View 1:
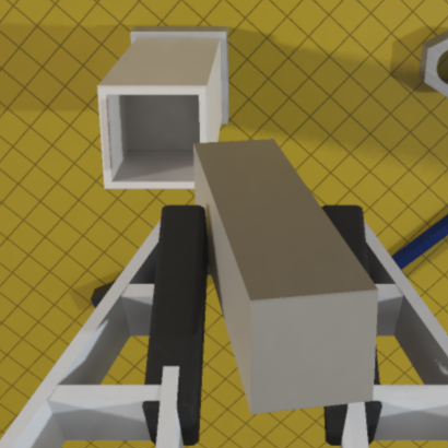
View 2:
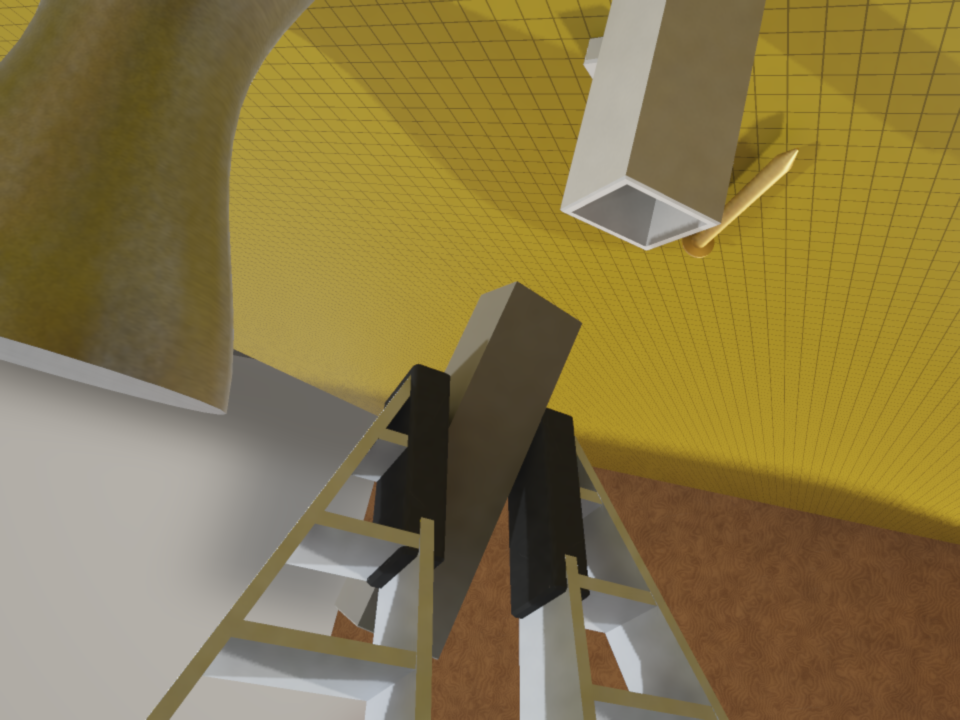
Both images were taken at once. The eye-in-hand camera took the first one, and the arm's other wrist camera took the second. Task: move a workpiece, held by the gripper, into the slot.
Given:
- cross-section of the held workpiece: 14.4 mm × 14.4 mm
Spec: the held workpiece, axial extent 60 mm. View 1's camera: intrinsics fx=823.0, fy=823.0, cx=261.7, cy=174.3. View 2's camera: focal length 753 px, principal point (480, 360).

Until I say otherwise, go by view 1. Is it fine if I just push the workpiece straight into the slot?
No. Tilt the workpiece's back end 10 degrees left and 3 degrees away from the camera, pivoting on its tip. Shift the workpiece 17 mm left and 5 mm away from the camera. Then push it straight in.
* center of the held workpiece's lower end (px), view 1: (234, 179)
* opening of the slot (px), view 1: (154, 139)
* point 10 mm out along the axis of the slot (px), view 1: (148, 153)
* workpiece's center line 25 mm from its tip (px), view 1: (258, 232)
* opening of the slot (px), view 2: (637, 217)
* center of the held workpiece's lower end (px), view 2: (530, 307)
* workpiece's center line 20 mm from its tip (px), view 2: (485, 406)
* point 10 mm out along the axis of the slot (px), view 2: (626, 264)
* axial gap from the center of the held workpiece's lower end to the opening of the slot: 25 mm
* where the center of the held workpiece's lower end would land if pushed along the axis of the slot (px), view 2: (562, 182)
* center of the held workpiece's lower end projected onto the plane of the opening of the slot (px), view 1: (238, 138)

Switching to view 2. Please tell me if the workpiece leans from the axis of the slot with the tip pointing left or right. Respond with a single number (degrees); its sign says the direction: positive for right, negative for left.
9

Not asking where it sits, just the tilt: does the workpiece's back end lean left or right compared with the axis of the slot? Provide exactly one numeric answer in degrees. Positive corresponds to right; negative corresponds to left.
-9

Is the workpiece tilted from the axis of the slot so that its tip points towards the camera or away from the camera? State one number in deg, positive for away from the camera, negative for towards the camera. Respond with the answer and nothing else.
5

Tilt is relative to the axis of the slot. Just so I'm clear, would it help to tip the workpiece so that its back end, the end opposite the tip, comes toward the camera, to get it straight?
No
